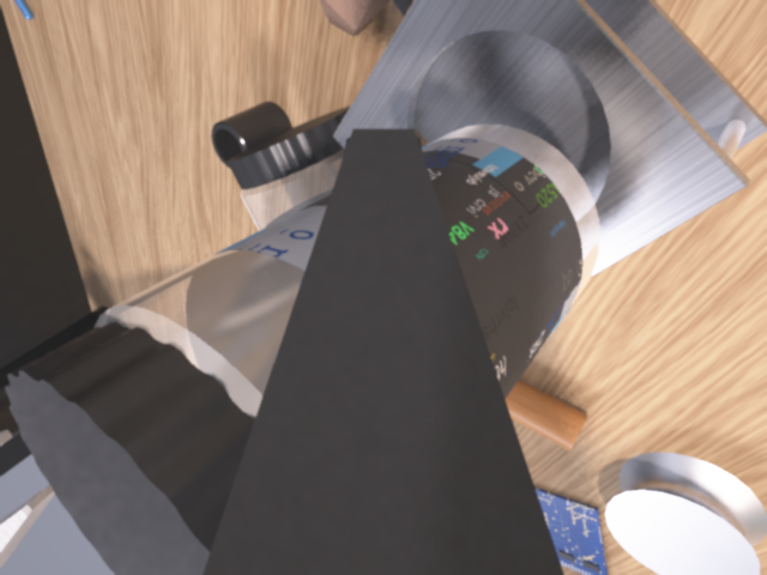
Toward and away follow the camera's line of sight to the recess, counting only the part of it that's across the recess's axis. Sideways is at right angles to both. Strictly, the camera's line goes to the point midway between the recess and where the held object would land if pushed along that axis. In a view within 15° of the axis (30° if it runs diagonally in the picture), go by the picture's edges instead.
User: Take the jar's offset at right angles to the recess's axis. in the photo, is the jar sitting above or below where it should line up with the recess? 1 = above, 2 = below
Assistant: 2
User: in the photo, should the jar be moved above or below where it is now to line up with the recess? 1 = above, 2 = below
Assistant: 1
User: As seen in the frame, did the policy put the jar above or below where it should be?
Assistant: Below
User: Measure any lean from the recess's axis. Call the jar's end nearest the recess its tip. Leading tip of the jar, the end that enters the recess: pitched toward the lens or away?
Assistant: Away
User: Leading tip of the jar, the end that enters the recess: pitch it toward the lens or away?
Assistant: Toward the lens
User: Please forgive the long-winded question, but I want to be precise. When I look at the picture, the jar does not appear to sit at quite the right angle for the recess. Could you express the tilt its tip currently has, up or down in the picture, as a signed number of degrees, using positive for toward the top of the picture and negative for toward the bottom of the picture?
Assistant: -3°
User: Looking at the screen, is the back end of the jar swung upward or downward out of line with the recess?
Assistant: upward
